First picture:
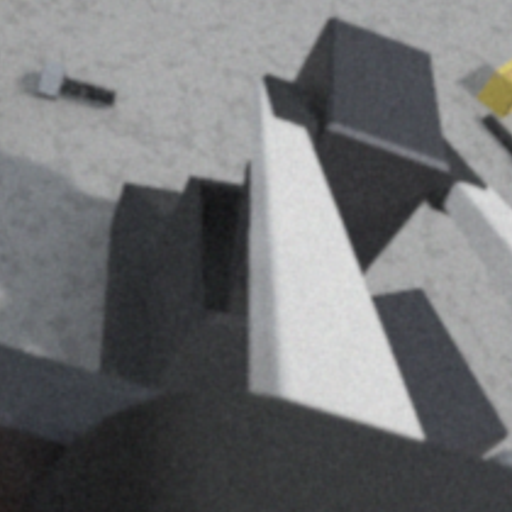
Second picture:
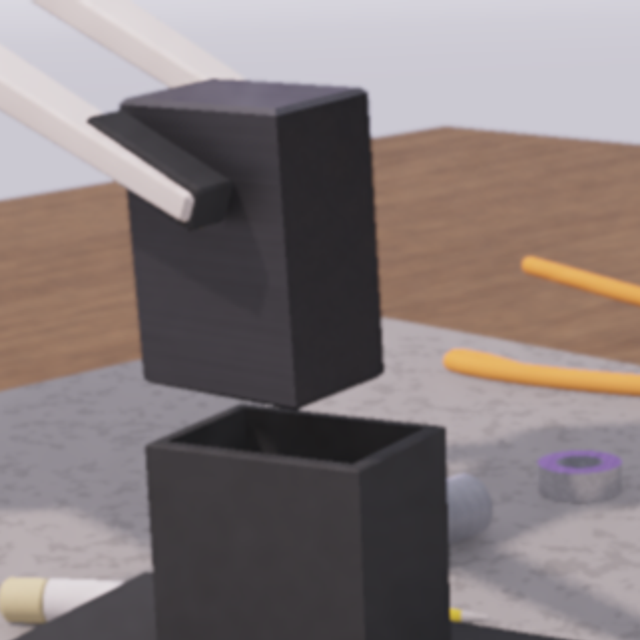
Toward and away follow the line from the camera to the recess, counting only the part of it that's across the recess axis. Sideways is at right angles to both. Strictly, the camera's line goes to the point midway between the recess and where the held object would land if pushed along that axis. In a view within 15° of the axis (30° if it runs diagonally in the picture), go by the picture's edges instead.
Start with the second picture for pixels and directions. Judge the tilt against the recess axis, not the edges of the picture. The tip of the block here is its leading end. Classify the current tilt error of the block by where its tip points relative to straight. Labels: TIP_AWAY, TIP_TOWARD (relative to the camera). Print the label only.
TIP_AWAY
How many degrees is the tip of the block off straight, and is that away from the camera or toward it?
2°, away from the camera
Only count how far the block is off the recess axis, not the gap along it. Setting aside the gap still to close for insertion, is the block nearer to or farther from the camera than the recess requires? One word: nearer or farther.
nearer
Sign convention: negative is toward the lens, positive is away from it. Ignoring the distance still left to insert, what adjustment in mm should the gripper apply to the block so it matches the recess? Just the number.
1.1
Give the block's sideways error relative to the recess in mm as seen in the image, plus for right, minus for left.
-5.0 mm
